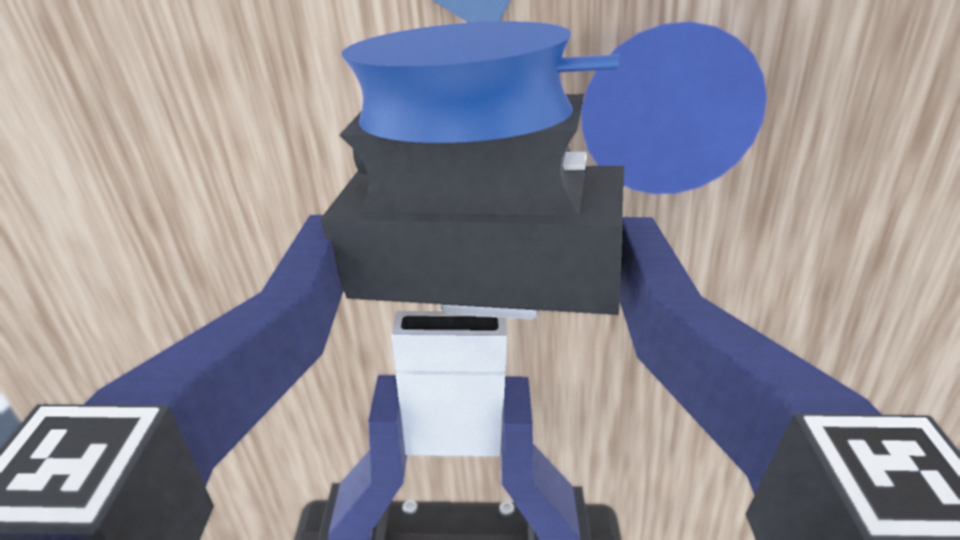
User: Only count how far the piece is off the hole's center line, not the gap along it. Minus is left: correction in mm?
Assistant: -9.1 mm
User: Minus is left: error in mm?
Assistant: 9.1 mm
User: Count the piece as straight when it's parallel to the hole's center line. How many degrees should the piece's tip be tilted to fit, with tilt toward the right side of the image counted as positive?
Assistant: -7°
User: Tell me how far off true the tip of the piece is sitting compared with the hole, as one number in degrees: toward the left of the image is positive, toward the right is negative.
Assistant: -7°
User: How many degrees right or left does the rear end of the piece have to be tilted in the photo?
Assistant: 7° right.
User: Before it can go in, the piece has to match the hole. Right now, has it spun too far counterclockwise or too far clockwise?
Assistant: clockwise
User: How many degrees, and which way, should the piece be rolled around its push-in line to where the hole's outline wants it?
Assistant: 12° counterclockwise.
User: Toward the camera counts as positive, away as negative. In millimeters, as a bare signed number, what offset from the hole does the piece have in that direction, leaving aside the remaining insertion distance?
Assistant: 1.9
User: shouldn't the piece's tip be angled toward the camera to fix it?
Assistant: yes
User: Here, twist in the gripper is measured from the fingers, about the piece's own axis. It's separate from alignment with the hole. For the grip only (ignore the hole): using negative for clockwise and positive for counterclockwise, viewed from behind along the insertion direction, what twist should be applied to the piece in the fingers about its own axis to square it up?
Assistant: 12°
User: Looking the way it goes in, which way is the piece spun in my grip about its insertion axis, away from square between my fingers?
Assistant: Clockwise
